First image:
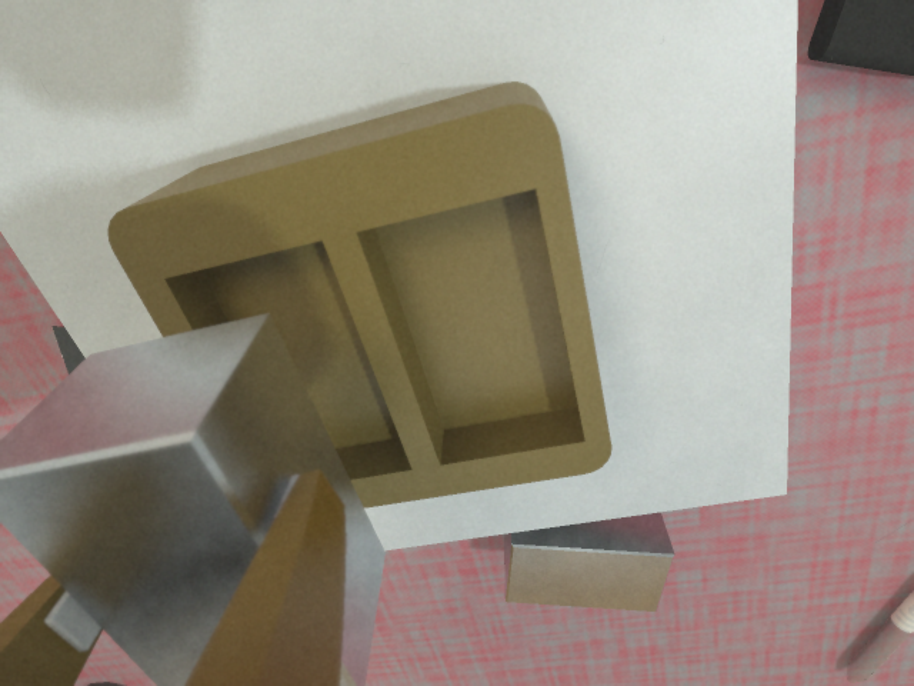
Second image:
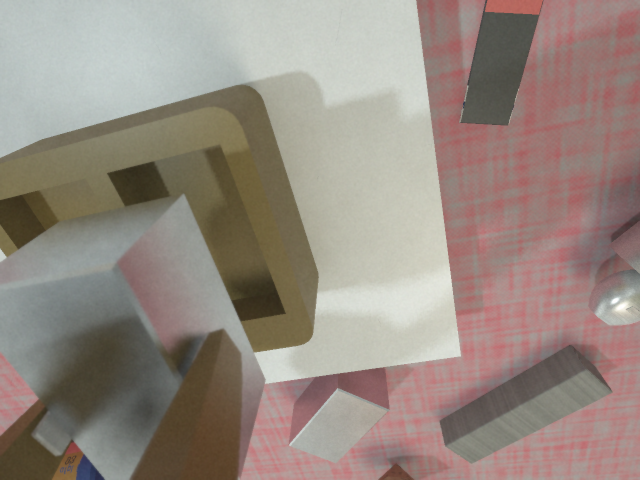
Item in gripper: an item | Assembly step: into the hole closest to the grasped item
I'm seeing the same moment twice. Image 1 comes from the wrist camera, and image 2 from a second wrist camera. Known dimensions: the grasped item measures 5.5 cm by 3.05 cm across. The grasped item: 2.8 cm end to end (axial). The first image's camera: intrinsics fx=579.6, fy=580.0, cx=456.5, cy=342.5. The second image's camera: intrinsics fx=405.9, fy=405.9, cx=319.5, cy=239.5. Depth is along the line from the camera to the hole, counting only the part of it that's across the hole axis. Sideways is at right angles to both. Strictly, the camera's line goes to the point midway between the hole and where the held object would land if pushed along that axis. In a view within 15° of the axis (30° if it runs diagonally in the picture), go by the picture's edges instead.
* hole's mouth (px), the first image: (299,382)
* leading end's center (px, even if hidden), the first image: (255,461)
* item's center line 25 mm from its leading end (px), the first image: (199,585)
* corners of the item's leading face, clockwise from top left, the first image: (99,354), (268,315), (381,547), (246,569)
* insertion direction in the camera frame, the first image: [0.05, -0.50, 0.86]
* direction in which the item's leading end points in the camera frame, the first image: [0.02, -0.52, 0.85]
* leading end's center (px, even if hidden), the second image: (173,306)
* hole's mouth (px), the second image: (204,249)
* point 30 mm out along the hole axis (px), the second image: (166,315)
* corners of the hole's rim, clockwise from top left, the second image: (106,173), (220,144), (285,313), (192,329)
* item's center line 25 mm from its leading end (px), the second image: (122,386)
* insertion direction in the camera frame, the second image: [0.05, -0.50, 0.86]
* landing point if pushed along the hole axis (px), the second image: (205,251)
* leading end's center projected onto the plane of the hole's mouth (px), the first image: (298,380)
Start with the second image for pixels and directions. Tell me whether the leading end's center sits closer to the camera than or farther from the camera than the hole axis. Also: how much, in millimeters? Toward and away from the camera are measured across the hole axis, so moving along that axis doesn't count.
0 mm
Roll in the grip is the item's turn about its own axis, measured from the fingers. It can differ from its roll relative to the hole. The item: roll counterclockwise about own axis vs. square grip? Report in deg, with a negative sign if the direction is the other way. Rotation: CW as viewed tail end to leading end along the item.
-8
